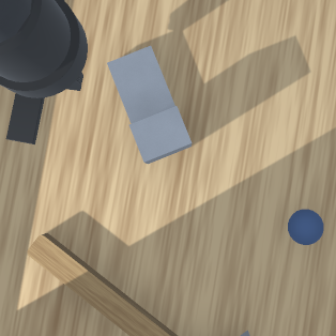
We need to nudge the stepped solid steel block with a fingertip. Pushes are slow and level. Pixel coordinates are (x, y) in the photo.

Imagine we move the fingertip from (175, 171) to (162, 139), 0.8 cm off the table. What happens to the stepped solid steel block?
It slides along with almost no turn.
